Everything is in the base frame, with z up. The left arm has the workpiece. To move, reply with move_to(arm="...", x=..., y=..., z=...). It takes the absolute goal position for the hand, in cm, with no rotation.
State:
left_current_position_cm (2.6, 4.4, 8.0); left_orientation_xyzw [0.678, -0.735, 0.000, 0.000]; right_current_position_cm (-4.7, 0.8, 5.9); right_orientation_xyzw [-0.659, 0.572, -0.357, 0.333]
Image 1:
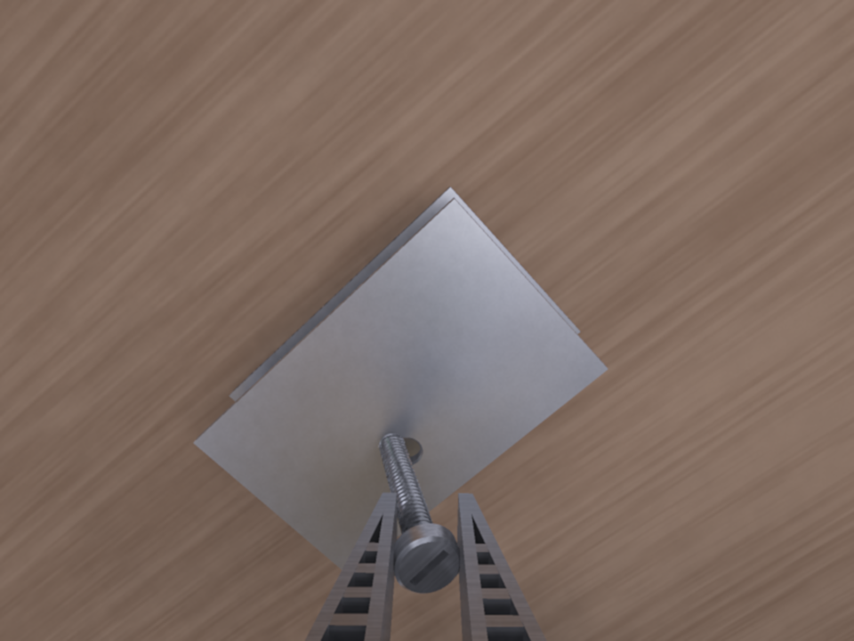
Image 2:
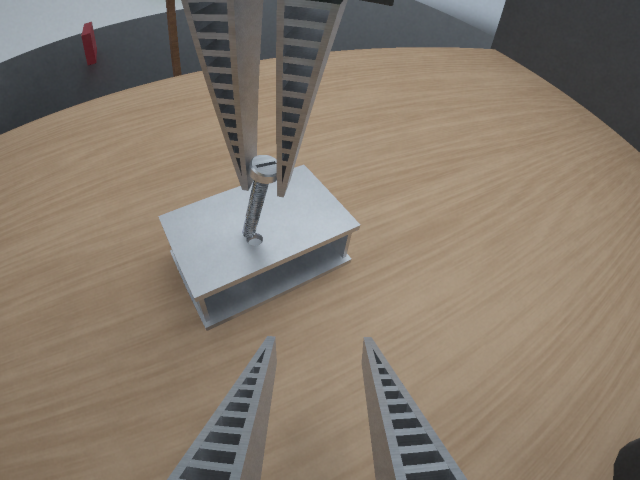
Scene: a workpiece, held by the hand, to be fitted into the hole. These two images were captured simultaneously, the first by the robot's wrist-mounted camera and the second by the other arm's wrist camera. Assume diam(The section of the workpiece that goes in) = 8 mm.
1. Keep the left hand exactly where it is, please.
move_to(arm="left", x=2.6, y=4.4, z=8.0)

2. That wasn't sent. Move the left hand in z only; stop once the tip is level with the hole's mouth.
move_to(arm="left", x=2.6, y=4.4, z=7.9)
